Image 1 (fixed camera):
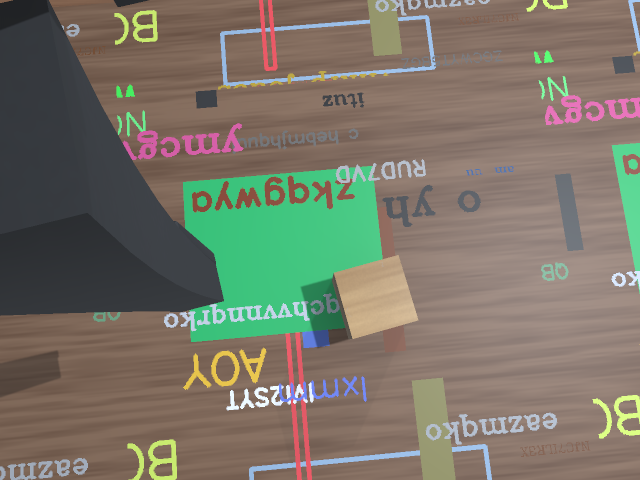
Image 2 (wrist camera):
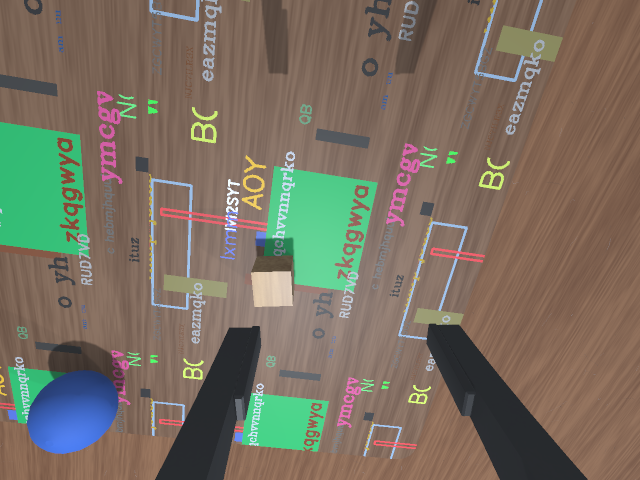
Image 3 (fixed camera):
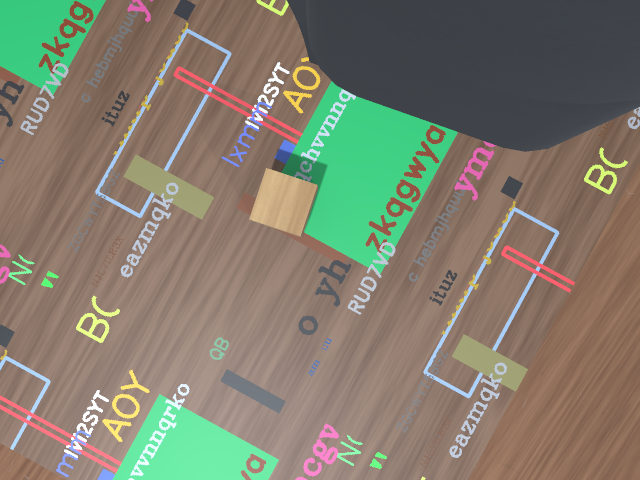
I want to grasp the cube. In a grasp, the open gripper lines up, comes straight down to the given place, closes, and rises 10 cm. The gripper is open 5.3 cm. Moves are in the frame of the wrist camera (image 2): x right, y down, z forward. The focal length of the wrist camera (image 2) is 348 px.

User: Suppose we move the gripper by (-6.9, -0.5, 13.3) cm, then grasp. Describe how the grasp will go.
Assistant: A finger hits the cube on the way in.

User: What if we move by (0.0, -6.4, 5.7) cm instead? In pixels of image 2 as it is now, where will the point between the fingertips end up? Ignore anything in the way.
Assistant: (336, 170)
